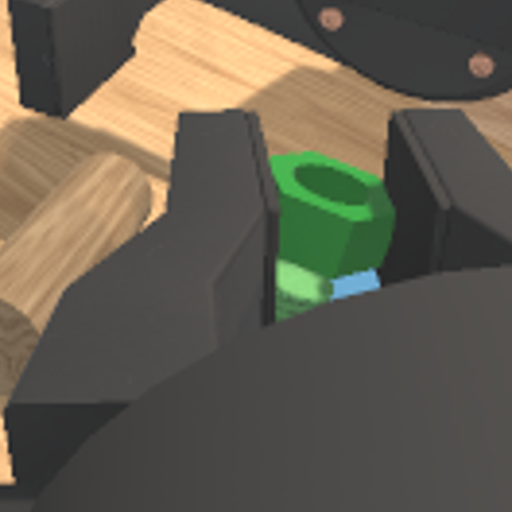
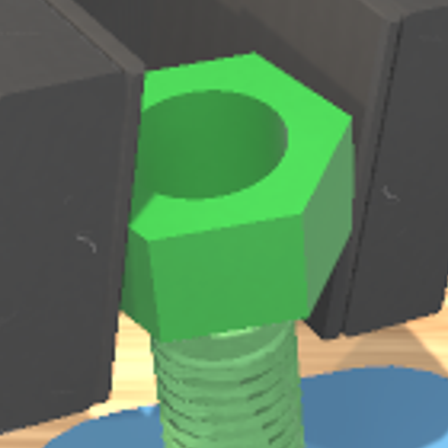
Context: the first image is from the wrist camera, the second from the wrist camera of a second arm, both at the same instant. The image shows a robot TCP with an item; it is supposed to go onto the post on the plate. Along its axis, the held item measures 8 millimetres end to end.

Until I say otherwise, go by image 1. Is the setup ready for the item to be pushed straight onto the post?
Yes. It's lined up and straight, so guide it straight on.

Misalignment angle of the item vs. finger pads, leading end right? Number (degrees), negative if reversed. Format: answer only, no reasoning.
-14.4

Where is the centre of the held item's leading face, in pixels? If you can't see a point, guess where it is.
(312, 241)

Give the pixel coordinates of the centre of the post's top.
(299, 276)

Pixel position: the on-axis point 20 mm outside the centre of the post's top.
(348, 140)

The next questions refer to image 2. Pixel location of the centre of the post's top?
(220, 313)

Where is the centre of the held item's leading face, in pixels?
(214, 250)

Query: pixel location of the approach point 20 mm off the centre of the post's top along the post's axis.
(193, 60)

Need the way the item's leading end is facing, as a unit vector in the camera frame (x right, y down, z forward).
[0.10, 0.61, 0.79]

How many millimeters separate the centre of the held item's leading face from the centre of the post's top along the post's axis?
5 mm

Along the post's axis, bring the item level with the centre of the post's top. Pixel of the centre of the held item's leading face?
(221, 313)

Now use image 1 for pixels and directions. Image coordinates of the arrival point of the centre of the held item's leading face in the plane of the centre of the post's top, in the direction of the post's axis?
(299, 276)
